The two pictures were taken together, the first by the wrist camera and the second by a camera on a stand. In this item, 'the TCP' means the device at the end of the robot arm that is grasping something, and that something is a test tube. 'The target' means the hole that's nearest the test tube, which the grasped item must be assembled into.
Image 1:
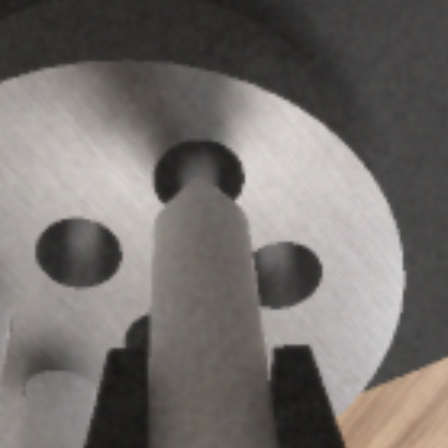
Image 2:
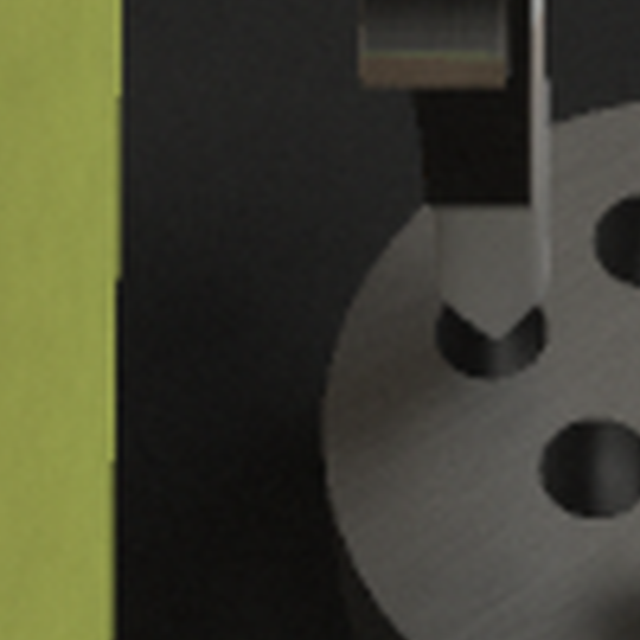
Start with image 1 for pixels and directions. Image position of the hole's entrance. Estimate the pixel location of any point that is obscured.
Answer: [198, 179]

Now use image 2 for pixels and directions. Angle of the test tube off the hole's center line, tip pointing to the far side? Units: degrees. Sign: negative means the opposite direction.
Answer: 2

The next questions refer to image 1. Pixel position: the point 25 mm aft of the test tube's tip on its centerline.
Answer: [202, 261]

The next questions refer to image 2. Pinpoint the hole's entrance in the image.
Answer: [491, 330]

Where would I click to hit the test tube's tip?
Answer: [495, 326]

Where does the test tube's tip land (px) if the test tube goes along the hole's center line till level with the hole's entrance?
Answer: [496, 331]

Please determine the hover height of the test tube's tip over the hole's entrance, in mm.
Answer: 1.5

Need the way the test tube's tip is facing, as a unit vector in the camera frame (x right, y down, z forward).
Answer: [0.06, 0.37, 0.93]

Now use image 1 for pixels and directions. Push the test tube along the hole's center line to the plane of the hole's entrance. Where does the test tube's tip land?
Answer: [198, 183]

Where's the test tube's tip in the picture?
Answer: [199, 186]

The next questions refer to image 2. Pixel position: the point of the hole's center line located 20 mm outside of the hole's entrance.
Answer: [488, 261]

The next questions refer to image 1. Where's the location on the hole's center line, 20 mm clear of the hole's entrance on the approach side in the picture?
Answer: [204, 236]

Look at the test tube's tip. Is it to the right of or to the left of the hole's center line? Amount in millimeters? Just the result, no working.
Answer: 0.1 mm left

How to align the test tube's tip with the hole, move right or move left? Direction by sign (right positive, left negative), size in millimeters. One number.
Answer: 0.1
